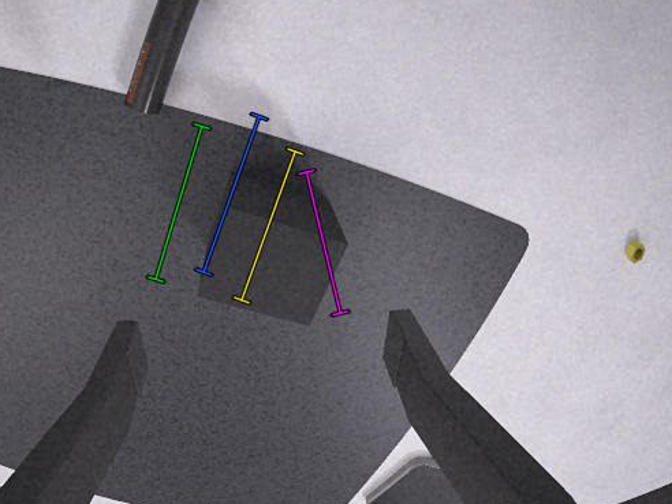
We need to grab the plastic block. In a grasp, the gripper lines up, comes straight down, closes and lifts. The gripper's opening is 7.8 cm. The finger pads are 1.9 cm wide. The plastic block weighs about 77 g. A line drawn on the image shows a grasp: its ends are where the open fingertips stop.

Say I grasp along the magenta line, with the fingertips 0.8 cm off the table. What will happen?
It slips out as the fingers close.
